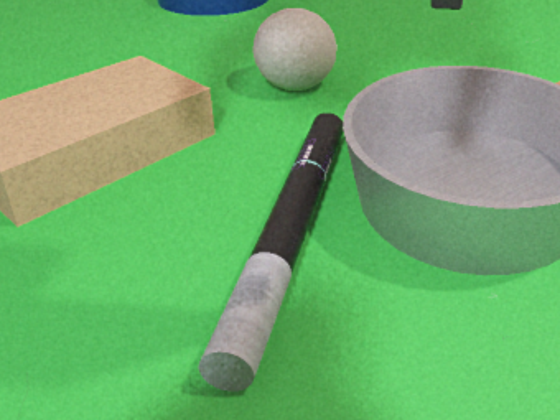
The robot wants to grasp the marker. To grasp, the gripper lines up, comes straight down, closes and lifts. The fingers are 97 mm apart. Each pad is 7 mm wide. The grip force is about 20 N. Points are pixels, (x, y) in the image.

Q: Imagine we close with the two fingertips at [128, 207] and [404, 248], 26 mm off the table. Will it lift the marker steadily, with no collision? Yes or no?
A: No
